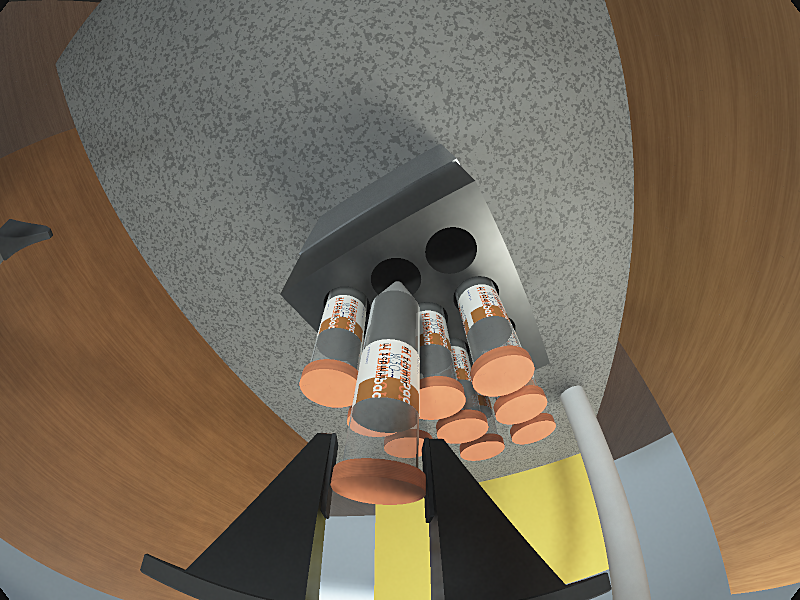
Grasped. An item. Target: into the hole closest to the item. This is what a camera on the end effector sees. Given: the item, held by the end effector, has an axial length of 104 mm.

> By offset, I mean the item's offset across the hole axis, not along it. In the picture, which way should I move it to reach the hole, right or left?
left
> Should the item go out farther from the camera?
No
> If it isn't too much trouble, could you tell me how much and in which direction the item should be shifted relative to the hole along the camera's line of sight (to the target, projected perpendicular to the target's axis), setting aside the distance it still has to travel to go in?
2.0 mm toward the camera
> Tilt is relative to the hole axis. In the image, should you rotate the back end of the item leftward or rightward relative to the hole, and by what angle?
Rightward, 4°
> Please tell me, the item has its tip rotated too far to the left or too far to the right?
Too far to the right.
